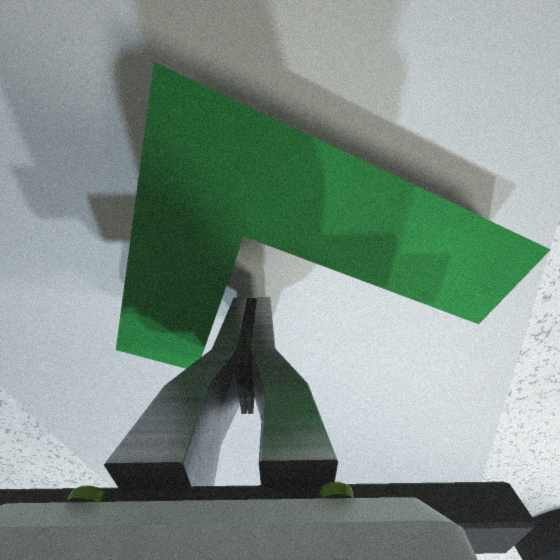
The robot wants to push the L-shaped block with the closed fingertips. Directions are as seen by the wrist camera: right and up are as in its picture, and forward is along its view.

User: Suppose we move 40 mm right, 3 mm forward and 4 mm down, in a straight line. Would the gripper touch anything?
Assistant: No

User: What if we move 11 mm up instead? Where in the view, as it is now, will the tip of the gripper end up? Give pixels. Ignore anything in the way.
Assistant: [253, 290]
